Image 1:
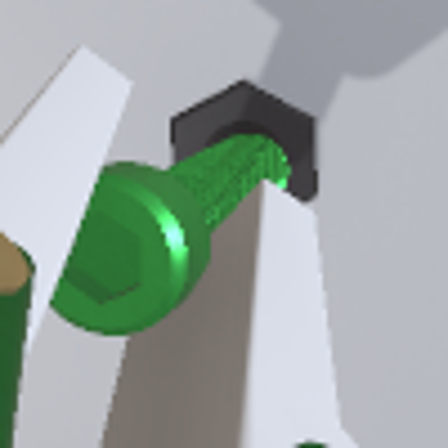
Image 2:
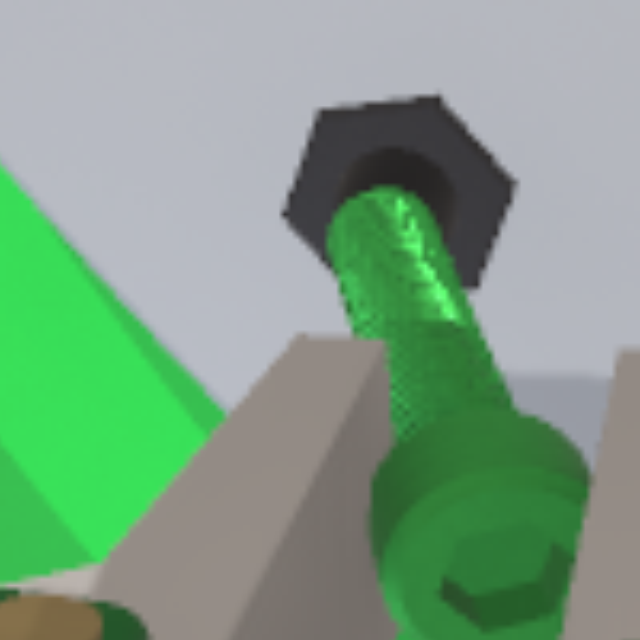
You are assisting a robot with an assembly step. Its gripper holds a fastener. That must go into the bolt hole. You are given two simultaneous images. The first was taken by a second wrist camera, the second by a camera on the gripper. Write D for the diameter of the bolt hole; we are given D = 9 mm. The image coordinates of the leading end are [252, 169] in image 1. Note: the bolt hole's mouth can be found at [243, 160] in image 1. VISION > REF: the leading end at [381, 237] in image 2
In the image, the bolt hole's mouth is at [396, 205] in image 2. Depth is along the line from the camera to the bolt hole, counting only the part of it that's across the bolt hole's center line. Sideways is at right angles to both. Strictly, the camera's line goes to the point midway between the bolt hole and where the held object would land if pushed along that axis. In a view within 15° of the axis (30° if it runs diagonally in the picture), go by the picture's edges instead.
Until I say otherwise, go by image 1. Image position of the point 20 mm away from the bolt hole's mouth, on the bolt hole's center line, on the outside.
[232, 233]

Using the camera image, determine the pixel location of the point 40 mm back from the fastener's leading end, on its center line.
[115, 248]

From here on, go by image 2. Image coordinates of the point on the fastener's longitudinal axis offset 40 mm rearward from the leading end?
[493, 543]

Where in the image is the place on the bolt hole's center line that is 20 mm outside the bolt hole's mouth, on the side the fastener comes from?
[353, 325]

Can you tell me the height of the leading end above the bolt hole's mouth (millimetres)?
3.6 mm

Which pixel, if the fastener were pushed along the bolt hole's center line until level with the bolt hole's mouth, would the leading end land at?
[388, 217]

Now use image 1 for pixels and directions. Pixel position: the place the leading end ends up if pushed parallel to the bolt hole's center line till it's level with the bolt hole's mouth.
[253, 157]

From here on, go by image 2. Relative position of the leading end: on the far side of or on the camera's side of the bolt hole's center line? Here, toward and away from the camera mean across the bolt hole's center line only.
far side

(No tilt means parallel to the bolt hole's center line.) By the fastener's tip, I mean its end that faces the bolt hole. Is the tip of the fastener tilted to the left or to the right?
The tip is tilted to the left.

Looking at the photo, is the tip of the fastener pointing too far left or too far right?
It's pointing too far left.

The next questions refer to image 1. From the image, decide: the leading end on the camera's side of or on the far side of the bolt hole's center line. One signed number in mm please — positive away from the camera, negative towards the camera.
-0.5

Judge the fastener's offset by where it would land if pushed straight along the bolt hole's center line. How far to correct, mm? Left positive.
1.0 mm

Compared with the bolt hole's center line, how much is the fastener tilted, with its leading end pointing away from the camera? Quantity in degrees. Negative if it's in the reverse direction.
9

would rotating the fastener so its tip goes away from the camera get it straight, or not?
no
